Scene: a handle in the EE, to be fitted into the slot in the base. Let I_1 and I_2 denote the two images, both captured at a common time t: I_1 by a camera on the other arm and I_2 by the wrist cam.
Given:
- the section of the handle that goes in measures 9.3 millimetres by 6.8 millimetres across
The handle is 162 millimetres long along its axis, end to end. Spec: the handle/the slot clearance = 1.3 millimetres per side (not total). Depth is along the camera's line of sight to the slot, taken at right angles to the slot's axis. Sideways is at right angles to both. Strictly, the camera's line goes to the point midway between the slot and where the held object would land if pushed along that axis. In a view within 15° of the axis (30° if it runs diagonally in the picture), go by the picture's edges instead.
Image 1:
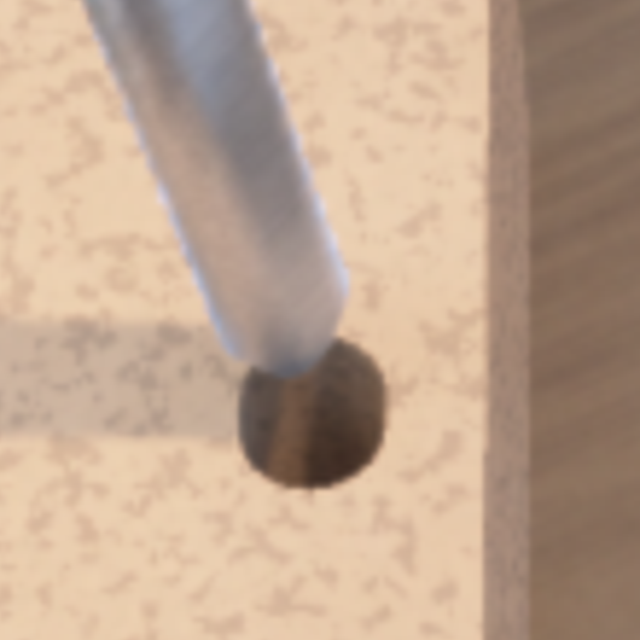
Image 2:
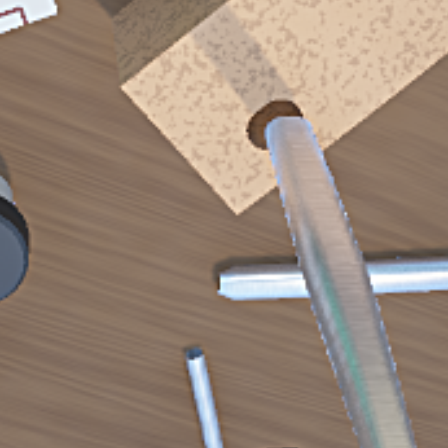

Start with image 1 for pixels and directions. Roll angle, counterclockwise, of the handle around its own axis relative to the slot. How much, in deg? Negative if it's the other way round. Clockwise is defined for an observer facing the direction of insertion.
-39
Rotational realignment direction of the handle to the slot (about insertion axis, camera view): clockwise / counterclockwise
counterclockwise
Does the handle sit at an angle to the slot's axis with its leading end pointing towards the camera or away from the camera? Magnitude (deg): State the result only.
0 degrees
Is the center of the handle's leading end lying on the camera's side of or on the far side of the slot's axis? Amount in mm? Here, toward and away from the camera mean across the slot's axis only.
Far side, 2.2 mm
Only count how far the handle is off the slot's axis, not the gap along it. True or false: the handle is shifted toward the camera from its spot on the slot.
False
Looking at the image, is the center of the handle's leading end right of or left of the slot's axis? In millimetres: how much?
Left, 0.1 mm
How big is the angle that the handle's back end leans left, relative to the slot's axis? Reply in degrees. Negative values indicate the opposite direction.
5
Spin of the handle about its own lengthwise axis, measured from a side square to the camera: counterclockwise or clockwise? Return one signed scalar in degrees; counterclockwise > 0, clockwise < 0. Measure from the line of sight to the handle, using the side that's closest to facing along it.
32
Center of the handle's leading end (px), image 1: [296, 342]
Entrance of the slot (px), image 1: [312, 412]
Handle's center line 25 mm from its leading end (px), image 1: [203, 97]
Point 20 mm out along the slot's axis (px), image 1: [272, 221]
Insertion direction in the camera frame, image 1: [0.00, 0.42, 0.91]
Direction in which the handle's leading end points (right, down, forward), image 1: [0.09, 0.40, 0.91]
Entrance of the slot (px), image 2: [274, 125]
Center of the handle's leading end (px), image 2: [286, 126]
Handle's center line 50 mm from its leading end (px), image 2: [325, 243]
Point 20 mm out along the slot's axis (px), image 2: [294, 170]
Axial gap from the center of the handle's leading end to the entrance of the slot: 4.6 mm
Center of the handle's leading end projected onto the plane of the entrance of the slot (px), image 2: [281, 116]
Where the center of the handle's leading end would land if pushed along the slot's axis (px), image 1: [305, 384]
